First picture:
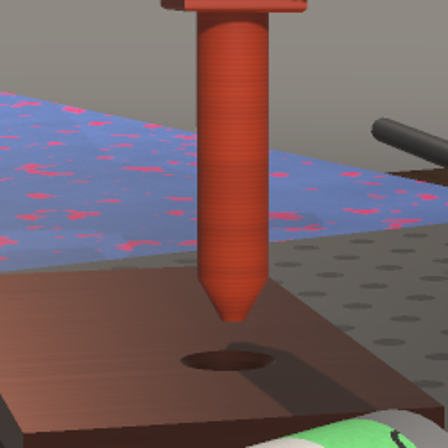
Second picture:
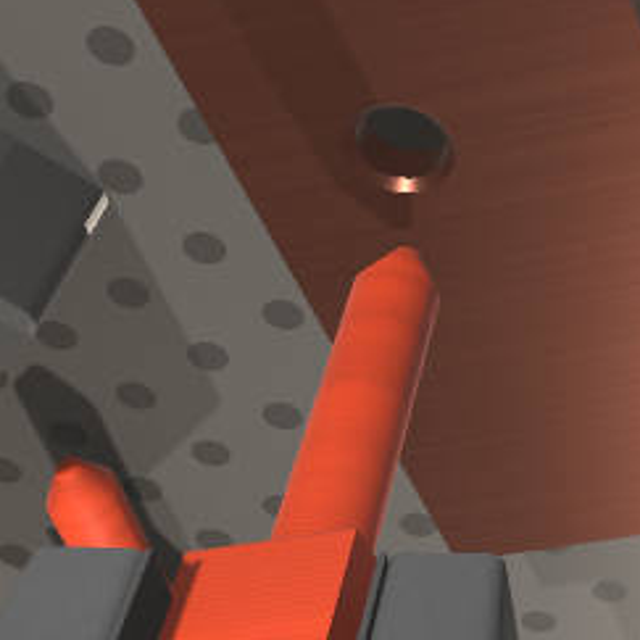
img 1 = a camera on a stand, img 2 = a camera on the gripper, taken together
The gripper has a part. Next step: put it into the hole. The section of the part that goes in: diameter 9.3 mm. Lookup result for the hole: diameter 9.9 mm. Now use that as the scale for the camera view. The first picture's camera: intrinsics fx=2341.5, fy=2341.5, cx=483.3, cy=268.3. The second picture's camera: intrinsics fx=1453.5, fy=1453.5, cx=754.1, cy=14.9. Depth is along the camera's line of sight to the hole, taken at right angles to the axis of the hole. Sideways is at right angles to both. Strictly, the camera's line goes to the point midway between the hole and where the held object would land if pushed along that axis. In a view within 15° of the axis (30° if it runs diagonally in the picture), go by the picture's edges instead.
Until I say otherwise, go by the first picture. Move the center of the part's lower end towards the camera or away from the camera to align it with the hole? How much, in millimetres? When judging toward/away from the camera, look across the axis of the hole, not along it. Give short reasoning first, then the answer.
The first picture: tip at (233, 320), hole at (227, 360)
The second picture: tip at (406, 256), hole at (399, 149)
Let g be the gap along the axis, d the offset away from the first picture's camera, and s the offset to the right in the first picture
s ≈ 0.7 mm
In the first picture it looks 5.3 mm out along the axis: 0.98 g + 0.21 d = 5.3
In the second picture it looks 10.9 mm out along the axis: 0.66 g + 0.69 d + 0.3 s = 10.9
Solving: g = 2.6 mm, d = 13.0 mm
=> 13.0 mm towards

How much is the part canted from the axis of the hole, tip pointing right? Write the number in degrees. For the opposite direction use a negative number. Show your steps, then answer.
Tip at (233, 320)
30 mm back along its center line: (232, 91)
If it were straight, that would be at (232, 92)
The difference has a component of 0.4 px right
At about 7.76 px/mm, that's 0.4 / 7.76 = 0.1 mm
Its tail end leans asin(0.1 / 30) = 0° that way
=> 0
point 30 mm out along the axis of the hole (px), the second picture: (325, 358)
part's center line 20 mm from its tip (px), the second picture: (364, 401)
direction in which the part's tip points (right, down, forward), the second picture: [0.02, -0.59, 0.81]
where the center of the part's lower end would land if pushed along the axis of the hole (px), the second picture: (411, 241)
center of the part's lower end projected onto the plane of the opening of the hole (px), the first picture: (233, 339)
